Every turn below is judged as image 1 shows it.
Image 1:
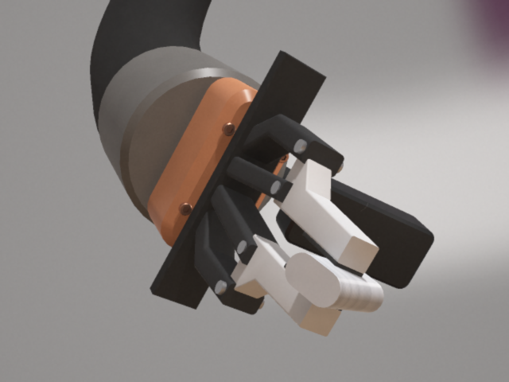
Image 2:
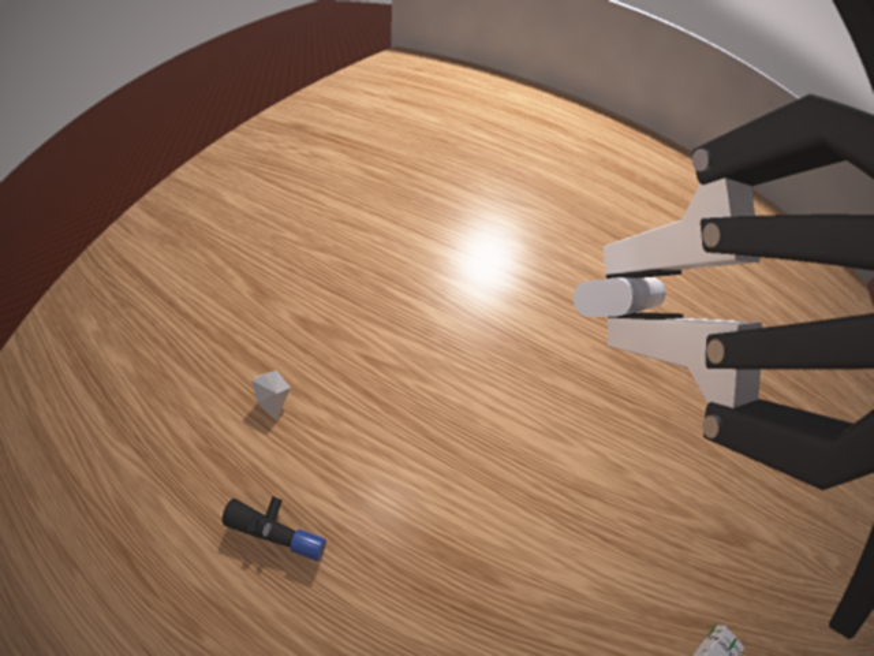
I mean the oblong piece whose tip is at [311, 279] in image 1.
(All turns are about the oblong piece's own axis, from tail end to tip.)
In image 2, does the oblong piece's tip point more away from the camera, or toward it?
away
